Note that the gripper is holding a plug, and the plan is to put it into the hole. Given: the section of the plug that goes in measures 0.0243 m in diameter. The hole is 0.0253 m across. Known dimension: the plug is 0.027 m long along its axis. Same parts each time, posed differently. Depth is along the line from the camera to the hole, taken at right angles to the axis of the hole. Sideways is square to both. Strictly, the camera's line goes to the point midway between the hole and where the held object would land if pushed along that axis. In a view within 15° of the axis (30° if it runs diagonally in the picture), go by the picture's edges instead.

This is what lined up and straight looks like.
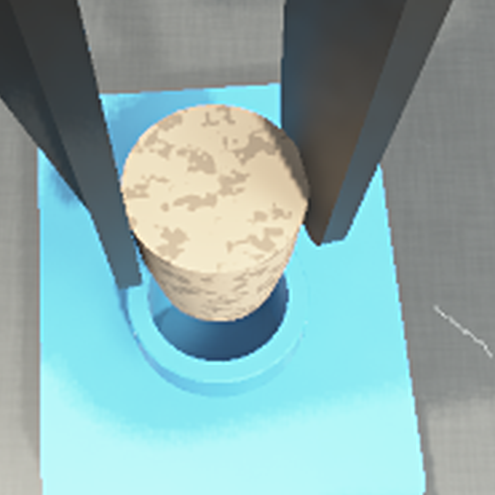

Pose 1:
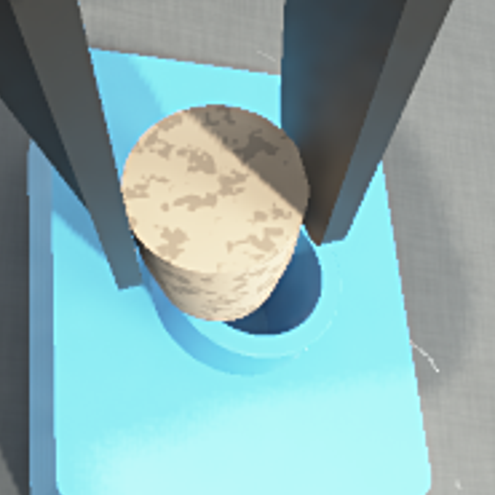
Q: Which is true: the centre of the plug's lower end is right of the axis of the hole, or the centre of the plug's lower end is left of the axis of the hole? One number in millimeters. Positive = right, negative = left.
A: -5.6
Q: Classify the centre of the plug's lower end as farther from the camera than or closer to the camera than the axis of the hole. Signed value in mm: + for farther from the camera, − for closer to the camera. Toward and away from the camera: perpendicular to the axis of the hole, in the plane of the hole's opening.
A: -7.5
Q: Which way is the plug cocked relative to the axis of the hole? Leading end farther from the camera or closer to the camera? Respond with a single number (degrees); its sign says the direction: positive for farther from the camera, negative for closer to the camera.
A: 13.4
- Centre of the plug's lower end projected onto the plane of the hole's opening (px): (207, 277)
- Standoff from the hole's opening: 5.6 mm

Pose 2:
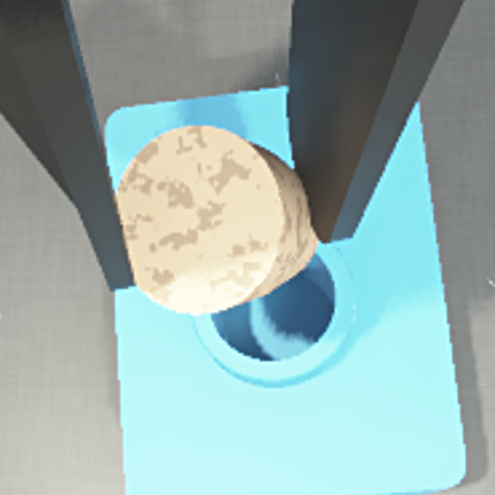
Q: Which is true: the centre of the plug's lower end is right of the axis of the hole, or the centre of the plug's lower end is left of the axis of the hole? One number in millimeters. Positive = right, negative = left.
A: 2.2
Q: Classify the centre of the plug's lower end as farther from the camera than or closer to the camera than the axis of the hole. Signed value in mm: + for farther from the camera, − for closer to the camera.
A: 4.6
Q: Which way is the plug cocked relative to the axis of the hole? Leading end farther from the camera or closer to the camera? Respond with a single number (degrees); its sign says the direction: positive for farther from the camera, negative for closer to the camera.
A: 12.1
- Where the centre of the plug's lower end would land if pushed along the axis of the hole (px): (275, 273)
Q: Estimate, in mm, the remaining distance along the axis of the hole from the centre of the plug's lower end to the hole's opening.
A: Hard to tell from nearly end-on: probably 26 to 45 mm. A side view would help.

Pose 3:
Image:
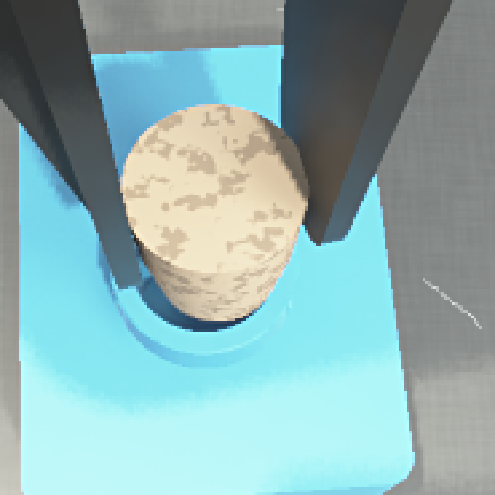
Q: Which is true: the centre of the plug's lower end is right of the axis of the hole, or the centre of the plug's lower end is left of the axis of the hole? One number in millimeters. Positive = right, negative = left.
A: 2.2
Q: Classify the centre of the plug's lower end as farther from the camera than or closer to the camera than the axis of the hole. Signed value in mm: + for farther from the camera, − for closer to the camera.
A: -3.1
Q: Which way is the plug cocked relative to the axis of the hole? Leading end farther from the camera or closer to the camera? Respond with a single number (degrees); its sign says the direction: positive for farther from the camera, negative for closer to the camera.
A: -1.8
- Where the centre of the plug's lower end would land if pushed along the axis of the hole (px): (216, 280)
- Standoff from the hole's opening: 8.0 mm
